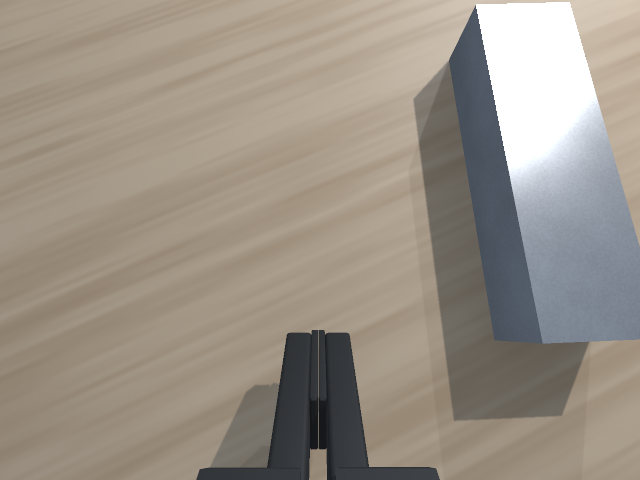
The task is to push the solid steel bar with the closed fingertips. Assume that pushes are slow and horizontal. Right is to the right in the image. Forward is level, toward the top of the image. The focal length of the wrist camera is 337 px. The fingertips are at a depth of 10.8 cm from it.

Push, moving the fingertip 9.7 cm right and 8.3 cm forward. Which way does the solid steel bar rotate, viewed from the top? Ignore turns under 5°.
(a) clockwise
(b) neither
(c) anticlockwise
b
